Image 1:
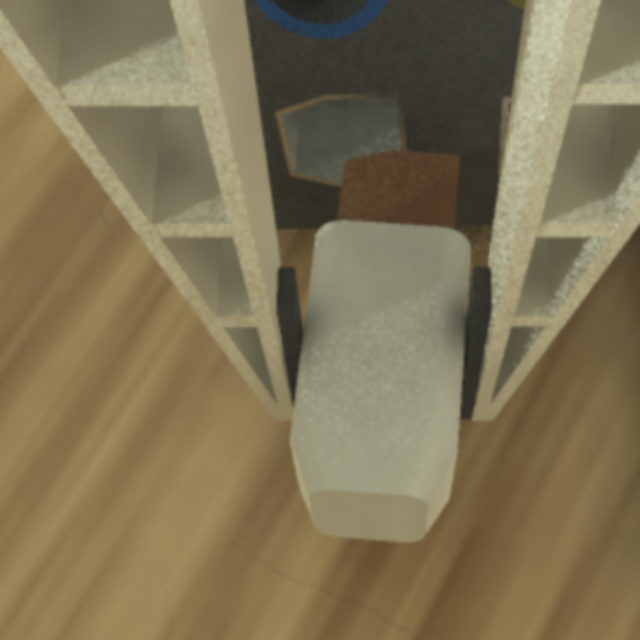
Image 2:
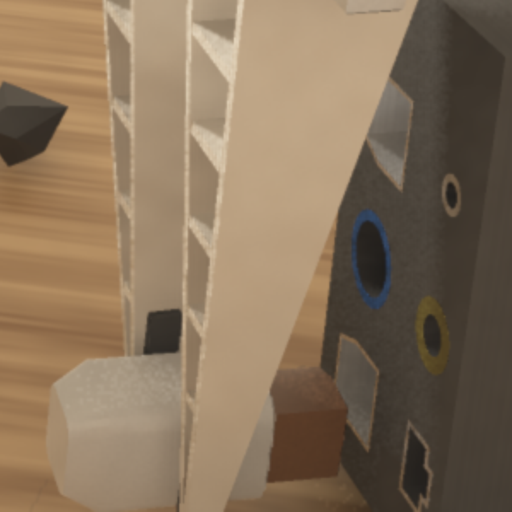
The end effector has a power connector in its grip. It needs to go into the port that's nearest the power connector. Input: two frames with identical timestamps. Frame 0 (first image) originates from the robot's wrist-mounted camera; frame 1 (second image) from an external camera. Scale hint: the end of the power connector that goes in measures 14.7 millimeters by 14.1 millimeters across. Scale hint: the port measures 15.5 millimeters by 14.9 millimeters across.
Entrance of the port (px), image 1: (343, 143)
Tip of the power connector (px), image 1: (400, 189)
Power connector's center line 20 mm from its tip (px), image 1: (388, 318)
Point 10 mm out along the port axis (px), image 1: (339, 203)
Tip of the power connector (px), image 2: (329, 415)
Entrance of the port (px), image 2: (355, 386)
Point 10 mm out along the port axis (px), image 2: (301, 391)
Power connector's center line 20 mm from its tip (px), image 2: (216, 425)
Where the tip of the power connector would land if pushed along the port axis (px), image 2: (373, 411)
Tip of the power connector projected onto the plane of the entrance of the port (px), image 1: (402, 141)
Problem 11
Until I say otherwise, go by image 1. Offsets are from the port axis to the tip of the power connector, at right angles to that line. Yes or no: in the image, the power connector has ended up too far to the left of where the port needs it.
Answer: No
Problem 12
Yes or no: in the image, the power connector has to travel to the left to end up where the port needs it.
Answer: Yes
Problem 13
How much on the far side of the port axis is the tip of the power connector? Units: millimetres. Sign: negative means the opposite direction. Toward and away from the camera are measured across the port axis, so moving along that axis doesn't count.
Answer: -1.1
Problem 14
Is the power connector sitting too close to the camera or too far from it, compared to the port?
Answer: Too close
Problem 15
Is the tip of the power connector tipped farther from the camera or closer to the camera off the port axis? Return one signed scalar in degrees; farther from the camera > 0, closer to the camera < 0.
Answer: 0
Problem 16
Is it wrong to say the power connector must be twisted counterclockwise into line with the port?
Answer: No
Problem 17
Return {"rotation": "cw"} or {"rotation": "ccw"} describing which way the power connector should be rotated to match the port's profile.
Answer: {"rotation": "ccw"}
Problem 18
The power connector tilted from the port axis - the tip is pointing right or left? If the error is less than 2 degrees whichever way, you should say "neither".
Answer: Right
